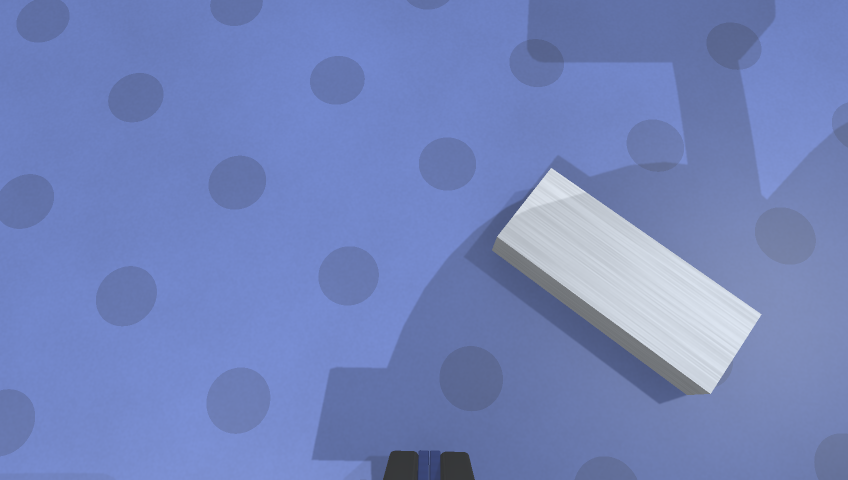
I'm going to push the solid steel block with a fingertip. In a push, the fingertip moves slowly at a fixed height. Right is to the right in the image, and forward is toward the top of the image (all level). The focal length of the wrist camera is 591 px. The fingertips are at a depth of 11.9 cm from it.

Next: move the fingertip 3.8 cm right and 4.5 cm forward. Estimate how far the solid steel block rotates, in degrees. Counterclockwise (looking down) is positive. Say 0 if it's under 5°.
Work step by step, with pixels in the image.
The push goes from (429, 468) to (601, 253).
In the image, it goes mostly up.
The center of mass is at (618, 280).
The push's line passes left of the center of mass.
Pushing up, left of the center of mass, turns it clockwise.
Answer: -29
